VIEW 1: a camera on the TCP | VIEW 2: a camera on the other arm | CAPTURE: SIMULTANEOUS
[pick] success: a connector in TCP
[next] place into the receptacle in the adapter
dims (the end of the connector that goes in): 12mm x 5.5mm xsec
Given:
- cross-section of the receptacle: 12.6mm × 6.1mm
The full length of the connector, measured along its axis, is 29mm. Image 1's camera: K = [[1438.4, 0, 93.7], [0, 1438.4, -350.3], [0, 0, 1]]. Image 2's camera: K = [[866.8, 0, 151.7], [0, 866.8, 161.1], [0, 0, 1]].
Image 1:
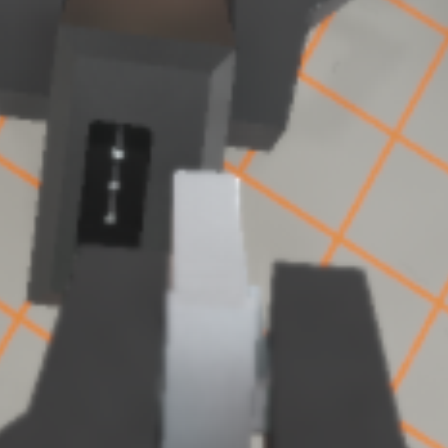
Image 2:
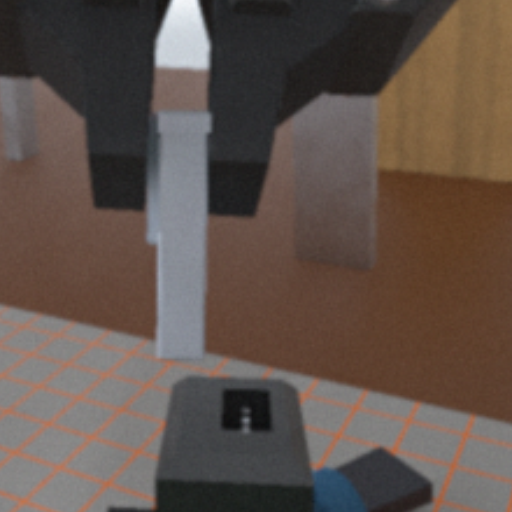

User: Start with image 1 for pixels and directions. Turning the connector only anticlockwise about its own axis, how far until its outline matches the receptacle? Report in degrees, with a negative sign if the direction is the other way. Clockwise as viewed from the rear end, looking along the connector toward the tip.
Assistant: -4
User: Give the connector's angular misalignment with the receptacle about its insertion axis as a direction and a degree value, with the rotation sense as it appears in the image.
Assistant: anticlockwise 4 deg
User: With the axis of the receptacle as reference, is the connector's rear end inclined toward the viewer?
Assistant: No
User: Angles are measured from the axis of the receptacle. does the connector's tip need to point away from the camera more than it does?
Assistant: yes
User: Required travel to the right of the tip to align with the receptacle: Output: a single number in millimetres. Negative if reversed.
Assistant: -8
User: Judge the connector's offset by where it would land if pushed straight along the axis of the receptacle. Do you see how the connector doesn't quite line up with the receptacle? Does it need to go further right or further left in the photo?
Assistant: It needs to go further left.
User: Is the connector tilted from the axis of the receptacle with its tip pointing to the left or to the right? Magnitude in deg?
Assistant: 1 degree right
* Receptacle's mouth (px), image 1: x=113, y=190
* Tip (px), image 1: x=202, y=239
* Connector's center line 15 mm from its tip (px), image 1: x=205, y=315
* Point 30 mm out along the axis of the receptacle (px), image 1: x=100, y=322
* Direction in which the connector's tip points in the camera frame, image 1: [0.06, 0.01, 1.00]
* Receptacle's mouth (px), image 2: x=246, y=408
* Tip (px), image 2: x=180, y=345
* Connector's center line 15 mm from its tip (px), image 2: x=182, y=225
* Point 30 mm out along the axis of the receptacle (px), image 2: x=249, y=167
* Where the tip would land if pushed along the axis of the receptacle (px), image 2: x=180, y=403
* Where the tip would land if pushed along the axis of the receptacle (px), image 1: x=200, y=210
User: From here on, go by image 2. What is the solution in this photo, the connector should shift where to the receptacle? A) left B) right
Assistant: B
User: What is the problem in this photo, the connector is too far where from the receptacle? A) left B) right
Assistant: A
